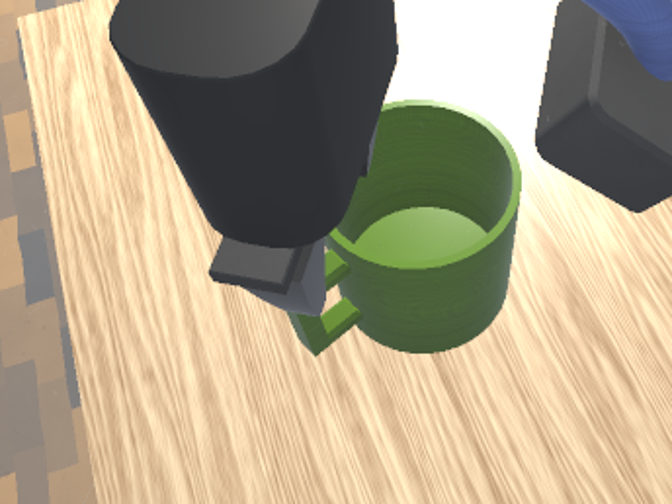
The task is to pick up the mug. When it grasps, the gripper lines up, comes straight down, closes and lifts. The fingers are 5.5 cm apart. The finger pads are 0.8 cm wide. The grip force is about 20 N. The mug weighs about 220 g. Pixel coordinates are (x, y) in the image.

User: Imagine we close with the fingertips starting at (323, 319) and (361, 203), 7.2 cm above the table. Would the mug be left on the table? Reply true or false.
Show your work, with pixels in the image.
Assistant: Way in: clear.
The fingers overlap it by 0.9 cm from their tips.
Width at the pads: 0.8 cm
Once gripped, the pads press on it head-on.
Weight: about 220 g
Center of mass: (412, 247), 3.5 cm horizontally from the middle of where it's gripped
The pads can hold that.
Answer: false
